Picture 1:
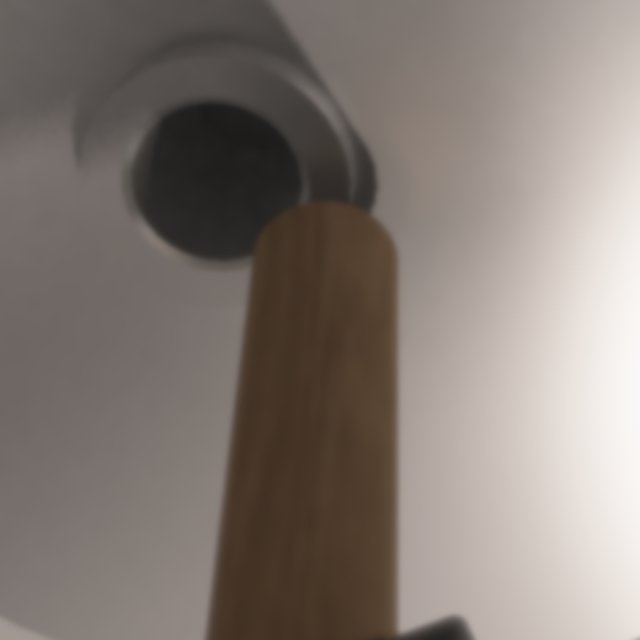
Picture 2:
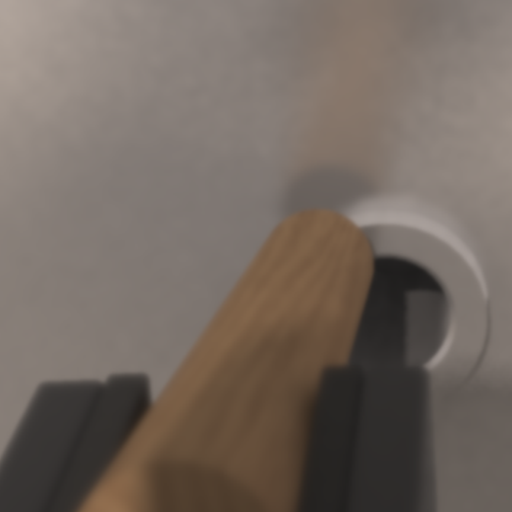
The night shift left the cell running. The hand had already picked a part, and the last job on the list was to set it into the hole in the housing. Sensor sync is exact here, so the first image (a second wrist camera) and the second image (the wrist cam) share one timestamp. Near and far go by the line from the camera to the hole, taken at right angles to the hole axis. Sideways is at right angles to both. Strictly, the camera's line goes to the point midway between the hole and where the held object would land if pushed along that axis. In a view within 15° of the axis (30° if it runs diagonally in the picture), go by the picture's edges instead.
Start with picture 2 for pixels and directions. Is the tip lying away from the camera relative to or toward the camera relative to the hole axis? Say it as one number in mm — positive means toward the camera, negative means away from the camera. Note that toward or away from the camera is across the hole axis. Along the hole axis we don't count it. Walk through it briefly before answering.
Picture 2: tip at (317, 264), hole at (385, 319)
Picture 1: tip at (326, 263), hole at (215, 185)
Let g be the gap along the axis, d the offset away from picture 2's camera, and s the offset to the right in picture 2
s ≈ -7.3 mm
In picture 2 it looks -4.2 mm out along the axis: 0.41 g + 0.91 d + 0.05 s = -4.2
In picture 1 it looks 2.0 mm out along the axis: 0.37 g - 0.77 d + 0.52 s = 2.0
Solving: g = 3.6 mm, d = -5.8 mm
=> 5.8
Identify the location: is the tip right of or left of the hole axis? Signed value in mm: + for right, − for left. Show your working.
Tip at (317, 264), hole at (385, 319)
Gap along the axis ≈ 3.7 mm
Pushed straight in, it lands at (321, 250)
Its miss has a component of 77.1 px left
Scale that way ≈ 10.53 px/mm
Offset = 77.1 / 10.53 = 7.3 mm
=> -7.3
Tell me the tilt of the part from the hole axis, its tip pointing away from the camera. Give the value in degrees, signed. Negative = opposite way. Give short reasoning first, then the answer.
If it were straight, the part would be seen about 23° from end-on
It's seen about 13° from end-on
Its tail end leans 23 - 13 = 10° toward the camera, so its tip points away from the camera
=> 10
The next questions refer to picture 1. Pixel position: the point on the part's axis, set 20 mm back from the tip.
(315, 431)
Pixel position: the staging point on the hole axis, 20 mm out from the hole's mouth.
(167, 294)
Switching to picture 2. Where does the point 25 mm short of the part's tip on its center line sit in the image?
(285, 332)
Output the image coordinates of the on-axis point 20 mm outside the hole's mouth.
(372, 419)
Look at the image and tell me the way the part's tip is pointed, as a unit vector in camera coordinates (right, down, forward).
[-0.05, -0.03, 1.00]
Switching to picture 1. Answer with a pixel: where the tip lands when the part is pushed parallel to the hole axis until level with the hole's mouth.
(330, 244)
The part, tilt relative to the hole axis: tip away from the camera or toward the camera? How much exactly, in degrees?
8° toward
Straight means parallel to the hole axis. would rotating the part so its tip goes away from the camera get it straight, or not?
yes
